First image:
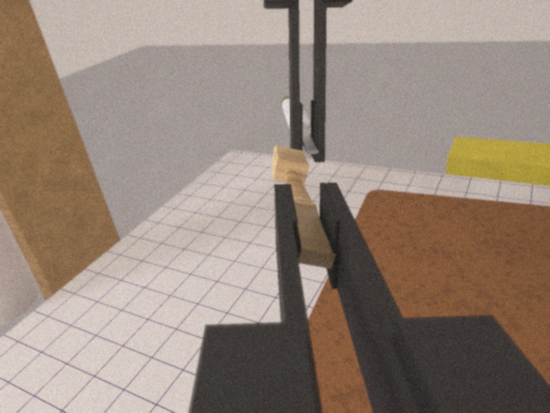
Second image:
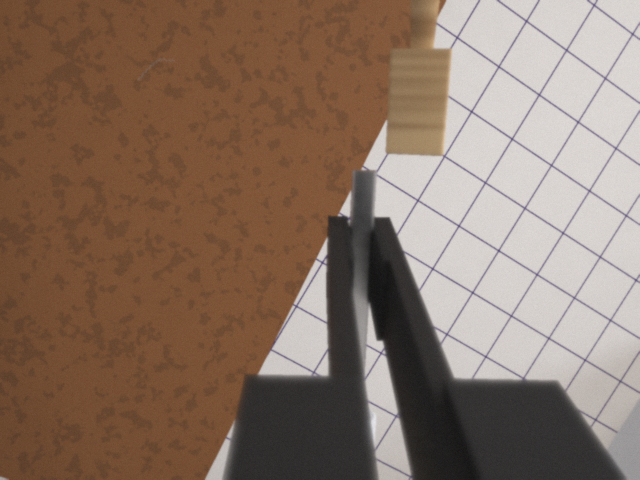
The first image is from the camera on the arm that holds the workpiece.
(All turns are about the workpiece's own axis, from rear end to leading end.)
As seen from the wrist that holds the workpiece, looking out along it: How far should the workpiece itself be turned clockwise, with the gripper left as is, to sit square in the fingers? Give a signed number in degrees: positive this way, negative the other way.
-14
